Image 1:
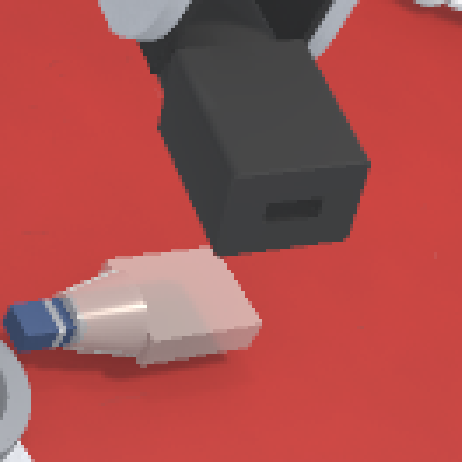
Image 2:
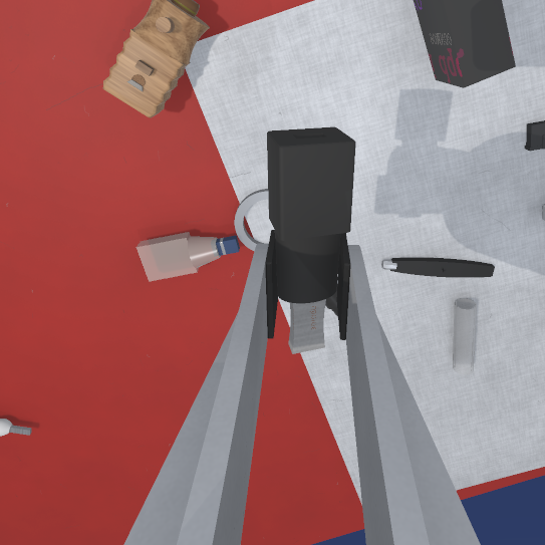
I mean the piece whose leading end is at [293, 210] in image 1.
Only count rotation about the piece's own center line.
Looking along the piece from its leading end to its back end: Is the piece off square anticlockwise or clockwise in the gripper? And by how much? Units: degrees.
17° anticlockwise
